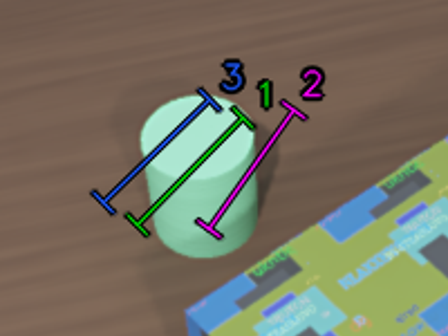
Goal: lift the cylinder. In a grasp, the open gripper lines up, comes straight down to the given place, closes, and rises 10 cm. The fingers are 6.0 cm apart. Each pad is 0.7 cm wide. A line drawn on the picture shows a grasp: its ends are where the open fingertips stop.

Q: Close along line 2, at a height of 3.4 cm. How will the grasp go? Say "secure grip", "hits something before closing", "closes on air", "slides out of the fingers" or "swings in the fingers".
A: slides out of the fingers
